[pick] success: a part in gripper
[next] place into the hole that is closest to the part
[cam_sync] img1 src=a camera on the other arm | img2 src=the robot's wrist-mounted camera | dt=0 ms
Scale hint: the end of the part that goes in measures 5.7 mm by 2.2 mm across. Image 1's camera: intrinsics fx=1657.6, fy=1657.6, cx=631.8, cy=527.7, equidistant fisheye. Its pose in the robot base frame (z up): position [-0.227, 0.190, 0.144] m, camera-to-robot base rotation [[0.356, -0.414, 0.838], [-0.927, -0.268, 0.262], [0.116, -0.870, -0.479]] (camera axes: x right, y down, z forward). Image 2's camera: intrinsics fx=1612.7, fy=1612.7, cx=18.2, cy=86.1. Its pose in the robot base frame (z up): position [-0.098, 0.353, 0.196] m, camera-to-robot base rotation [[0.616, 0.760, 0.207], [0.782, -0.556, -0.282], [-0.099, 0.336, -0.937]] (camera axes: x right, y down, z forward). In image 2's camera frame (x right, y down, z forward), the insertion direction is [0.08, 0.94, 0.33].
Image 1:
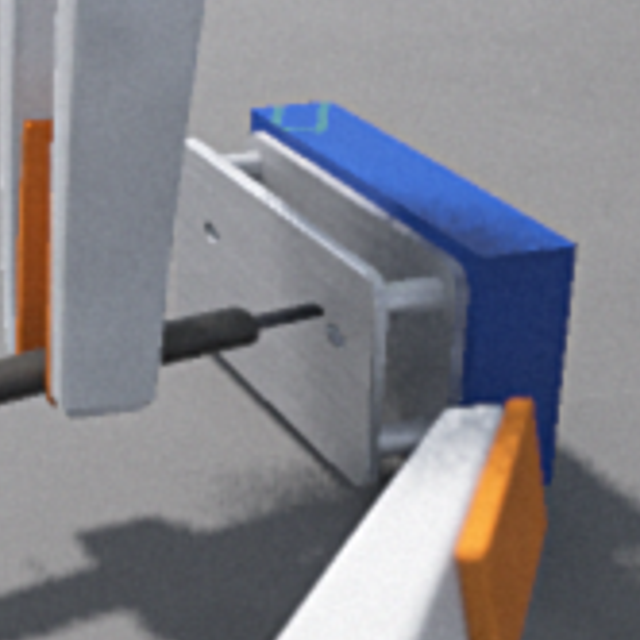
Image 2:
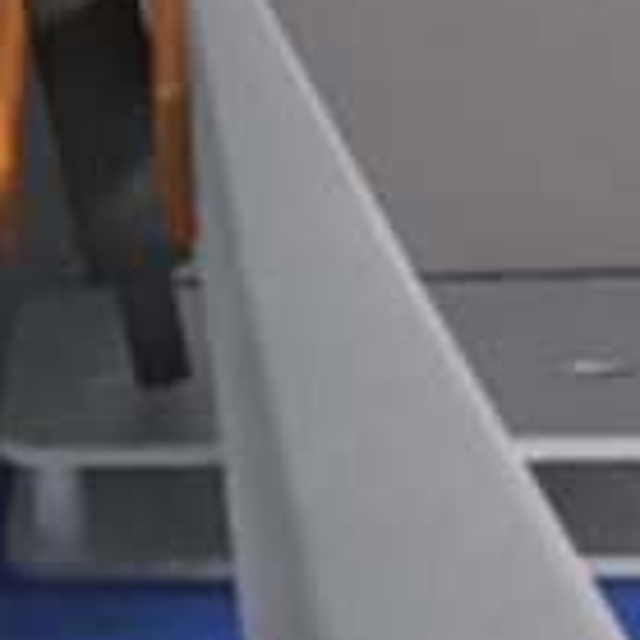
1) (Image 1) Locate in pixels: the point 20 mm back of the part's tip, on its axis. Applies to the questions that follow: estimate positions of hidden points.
(195, 336)
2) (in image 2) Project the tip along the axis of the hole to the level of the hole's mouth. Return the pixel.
(166, 390)
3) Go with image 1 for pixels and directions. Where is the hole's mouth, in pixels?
(335, 336)
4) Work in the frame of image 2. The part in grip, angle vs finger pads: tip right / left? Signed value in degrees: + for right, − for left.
+8
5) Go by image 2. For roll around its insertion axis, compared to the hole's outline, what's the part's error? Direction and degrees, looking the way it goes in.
Counterclockwise 14°
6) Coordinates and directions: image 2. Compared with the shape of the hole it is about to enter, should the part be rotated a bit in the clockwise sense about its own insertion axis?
Yes
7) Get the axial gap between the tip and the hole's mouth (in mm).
1
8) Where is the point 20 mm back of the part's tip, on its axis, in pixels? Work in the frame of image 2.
(125, 200)
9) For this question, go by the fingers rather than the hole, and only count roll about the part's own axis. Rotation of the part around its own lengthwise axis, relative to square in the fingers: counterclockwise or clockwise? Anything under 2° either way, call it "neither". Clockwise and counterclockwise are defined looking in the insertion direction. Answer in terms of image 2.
Counterclockwise
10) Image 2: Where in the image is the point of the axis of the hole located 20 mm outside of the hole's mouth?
(102, 199)
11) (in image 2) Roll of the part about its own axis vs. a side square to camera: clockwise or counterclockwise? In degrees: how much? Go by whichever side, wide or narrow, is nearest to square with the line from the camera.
Hard to tell from this view: somewhere between 23° clockwise and 15° counterclockwise. I'd look again from closer, or from another side.
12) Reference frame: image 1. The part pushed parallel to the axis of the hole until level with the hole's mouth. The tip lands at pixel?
(320, 309)
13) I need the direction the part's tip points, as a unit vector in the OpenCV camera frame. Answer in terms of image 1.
[0.72, -0.25, 0.65]
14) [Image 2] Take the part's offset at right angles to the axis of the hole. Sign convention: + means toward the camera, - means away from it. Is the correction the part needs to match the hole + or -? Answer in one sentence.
The correction is -.
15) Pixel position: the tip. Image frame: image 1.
(314, 310)
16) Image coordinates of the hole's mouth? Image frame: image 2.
(114, 380)
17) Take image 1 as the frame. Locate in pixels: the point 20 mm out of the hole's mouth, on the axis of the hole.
(206, 357)
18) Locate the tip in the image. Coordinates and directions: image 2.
(165, 381)
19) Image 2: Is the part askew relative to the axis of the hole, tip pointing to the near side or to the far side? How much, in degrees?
0°
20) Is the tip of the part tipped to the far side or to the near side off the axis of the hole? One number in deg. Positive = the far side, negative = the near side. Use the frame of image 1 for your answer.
+7
